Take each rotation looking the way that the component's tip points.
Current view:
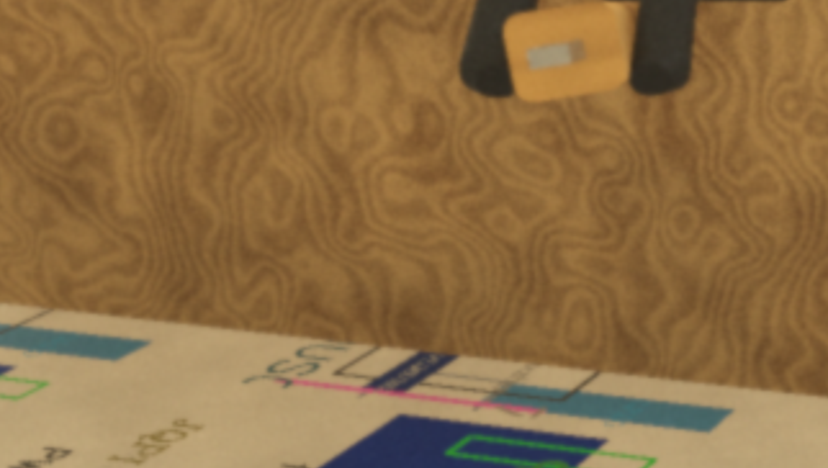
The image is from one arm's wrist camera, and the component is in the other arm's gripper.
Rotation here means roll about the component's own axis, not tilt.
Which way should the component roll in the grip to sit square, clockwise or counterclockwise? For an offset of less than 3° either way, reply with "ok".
counterclockwise
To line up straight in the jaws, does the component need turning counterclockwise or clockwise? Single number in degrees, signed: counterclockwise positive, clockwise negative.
8
